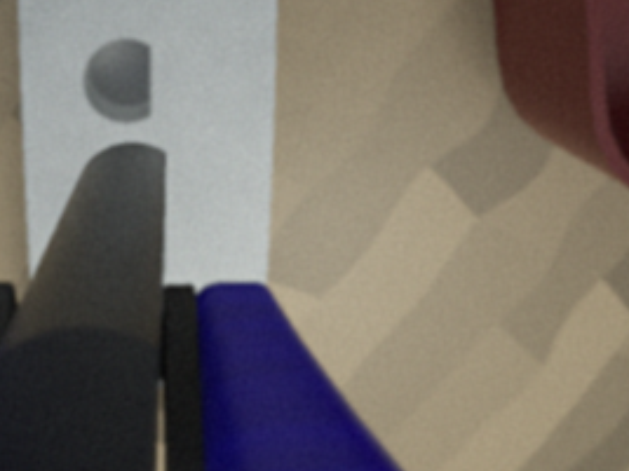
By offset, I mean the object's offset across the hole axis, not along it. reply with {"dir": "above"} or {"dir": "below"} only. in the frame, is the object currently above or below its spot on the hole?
{"dir": "below"}
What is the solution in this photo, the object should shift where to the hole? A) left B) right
A
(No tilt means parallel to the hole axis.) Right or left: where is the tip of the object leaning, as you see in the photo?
right
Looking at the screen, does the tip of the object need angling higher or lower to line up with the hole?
Higher
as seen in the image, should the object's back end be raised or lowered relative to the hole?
it should be lowered.
